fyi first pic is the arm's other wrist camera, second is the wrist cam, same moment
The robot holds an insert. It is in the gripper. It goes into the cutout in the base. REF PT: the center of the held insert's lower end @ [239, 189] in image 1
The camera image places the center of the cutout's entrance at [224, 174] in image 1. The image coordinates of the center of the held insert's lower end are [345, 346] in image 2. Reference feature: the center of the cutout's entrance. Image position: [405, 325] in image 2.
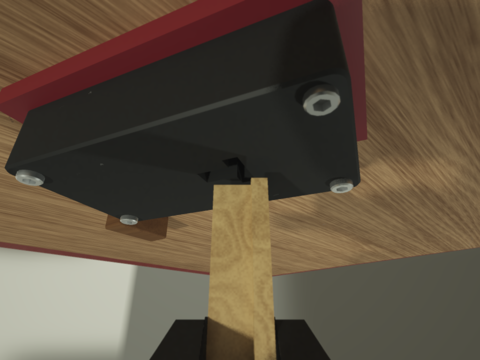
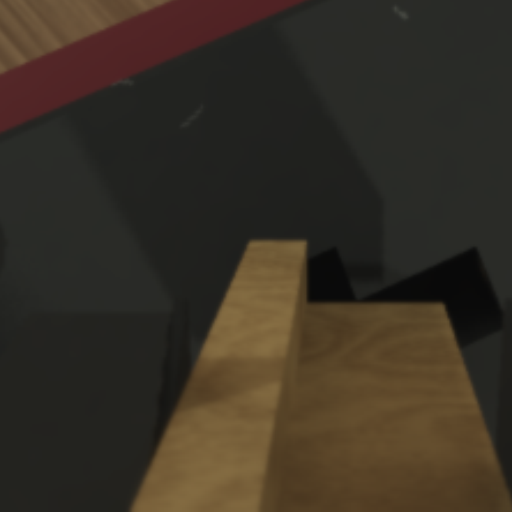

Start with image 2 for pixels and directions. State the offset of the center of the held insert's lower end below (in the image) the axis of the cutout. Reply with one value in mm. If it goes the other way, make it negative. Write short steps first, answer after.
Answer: Leading end at [345, 346], cutout at [405, 325]
Gap along the axis ≈ 4.9 mm
Pushed straight in, it lands at [345, 332]
Its miss has a component of 6.1 px down in the image
Scale that way ≈ 15.1 px/mm
Offset = 6.1 / 15.1 = 0.4 mm
Answer: 0.4
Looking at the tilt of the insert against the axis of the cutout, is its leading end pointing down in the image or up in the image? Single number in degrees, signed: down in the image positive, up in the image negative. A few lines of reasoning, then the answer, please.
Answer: Leading end at [345, 346]
30 mm back along its center line: [345, 482]
If it were straight, that would be at [345, 482]
The difference has a component of 0.0 px down in the image
At about 23.09 px/mm, that's 0.0 / 23.09 = 0.0 mm
Its tail end leans asin(0.0 / 30) = 0° that way
Answer: 0
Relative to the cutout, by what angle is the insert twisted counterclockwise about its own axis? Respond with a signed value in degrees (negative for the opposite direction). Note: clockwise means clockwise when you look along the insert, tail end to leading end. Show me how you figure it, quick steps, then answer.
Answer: Across its leading end, its midline runs from [248, 346] to [443, 346]
Matched to the cutout, that would run from [255, 388] to [435, 305]
So it's rolled about 23° clockwise
Answer: -23
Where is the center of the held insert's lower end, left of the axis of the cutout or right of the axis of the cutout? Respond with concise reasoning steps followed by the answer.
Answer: Leading end at [345, 346], cutout at [405, 325]
Gap along the axis ≈ 4.9 mm
Pushed straight in, it lands at [345, 332]
Its miss has a component of 60.0 px left
Scale that way ≈ 13.74 px/mm
Offset = 60.0 / 13.74 = 4.4 mm
Answer: Left
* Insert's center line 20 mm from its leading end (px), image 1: [239, 266]
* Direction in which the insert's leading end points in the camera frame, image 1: [0.00, -0.89, 0.45]
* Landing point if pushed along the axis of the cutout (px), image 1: [239, 173]
